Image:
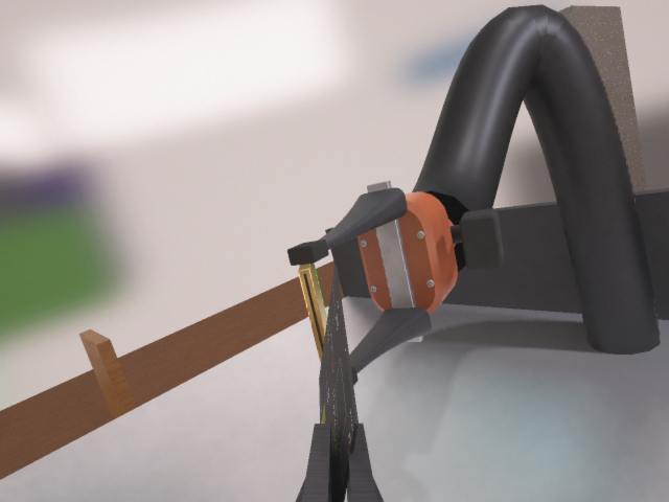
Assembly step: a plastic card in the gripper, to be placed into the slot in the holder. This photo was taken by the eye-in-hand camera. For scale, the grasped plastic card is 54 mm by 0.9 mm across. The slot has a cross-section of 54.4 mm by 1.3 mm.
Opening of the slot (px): (318, 331)
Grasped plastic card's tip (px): (327, 324)
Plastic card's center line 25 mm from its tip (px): (329, 360)
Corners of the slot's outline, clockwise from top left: (303, 276), (306, 275), (333, 385), (330, 385)
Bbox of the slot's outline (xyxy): [303, 275, 333, 385]
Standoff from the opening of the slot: 15.5 mm
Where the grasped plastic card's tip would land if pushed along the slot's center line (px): (327, 314)
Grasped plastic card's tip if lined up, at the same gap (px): (318, 343)
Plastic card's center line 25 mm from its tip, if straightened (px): (327, 346)
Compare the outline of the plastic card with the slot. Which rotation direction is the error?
Clockwise
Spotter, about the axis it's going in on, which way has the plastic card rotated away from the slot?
Clockwise
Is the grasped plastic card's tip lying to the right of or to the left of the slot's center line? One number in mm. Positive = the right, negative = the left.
3.7
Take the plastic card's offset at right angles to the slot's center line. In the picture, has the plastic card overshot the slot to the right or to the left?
It has overshot to the right.
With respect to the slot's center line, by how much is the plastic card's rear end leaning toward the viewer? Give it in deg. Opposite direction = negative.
-13
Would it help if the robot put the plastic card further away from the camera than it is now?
Yes
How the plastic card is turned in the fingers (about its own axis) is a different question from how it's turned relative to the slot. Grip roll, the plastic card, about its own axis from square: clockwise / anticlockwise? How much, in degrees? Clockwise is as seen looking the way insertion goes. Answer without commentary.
8° clockwise
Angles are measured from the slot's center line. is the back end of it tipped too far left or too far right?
right
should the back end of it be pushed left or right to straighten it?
left
